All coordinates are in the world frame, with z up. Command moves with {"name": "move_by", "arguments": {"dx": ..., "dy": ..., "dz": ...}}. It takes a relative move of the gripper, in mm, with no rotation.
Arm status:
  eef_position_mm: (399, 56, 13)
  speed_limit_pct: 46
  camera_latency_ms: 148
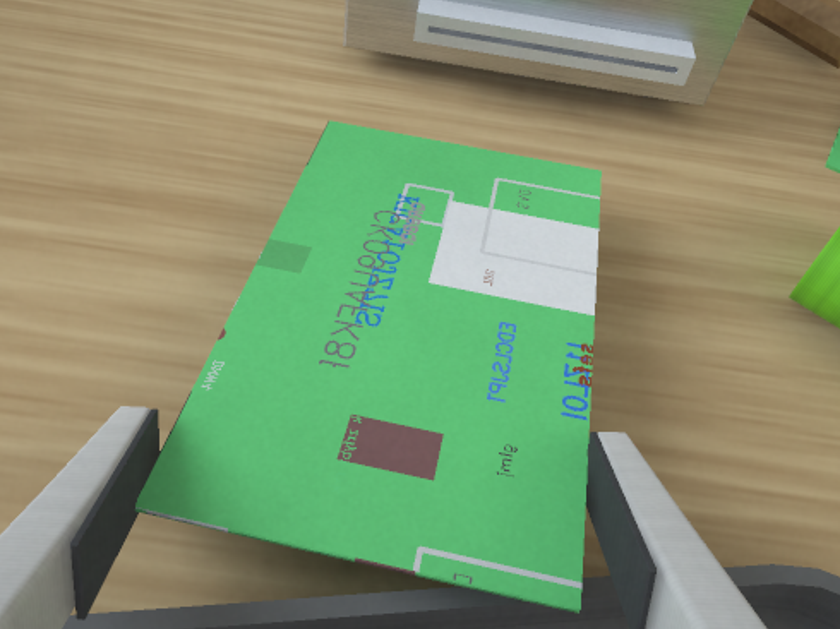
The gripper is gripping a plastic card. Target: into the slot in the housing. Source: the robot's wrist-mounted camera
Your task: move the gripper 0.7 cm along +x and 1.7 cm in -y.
{"name": "move_by", "arguments": {"dx": 7, "dy": -17, "dz": 0}}
